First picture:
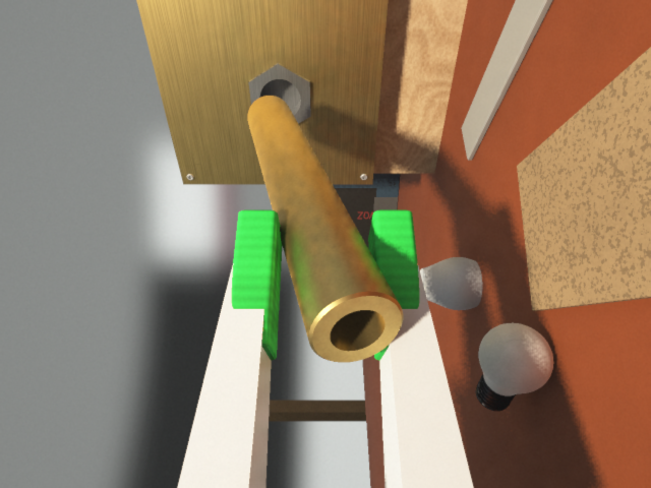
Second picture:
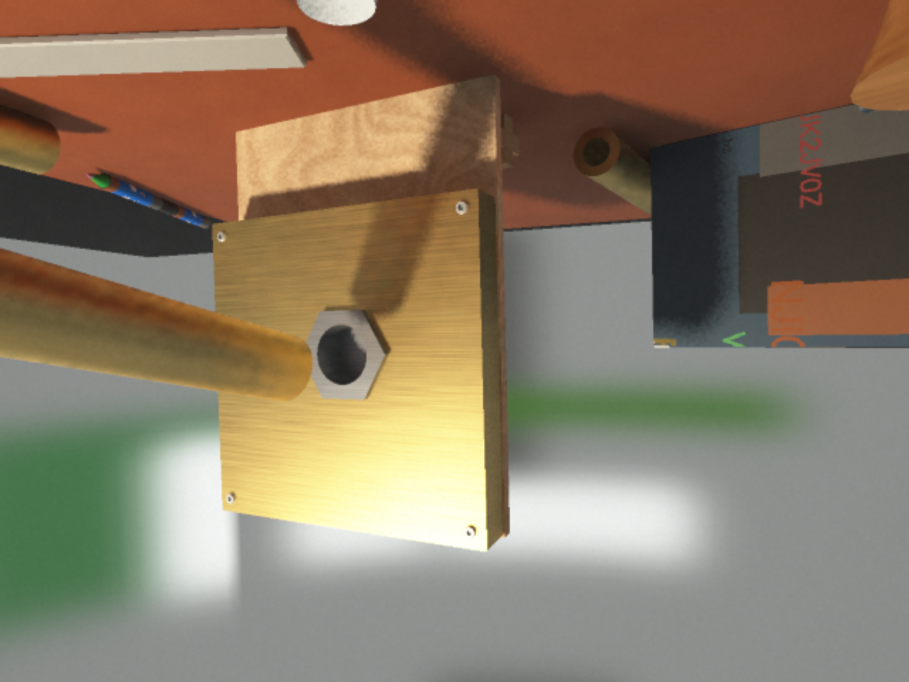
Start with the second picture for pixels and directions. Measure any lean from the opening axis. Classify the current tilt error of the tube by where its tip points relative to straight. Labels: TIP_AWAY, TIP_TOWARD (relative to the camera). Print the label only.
TIP_TOWARD
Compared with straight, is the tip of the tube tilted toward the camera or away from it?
The tip is tilted 3° toward the camera.
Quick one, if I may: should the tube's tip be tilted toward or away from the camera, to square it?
Away
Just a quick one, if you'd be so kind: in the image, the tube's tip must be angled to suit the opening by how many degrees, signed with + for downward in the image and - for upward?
-14°
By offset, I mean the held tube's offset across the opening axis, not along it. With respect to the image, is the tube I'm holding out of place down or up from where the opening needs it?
down
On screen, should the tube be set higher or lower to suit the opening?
higher
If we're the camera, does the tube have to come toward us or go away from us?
toward us
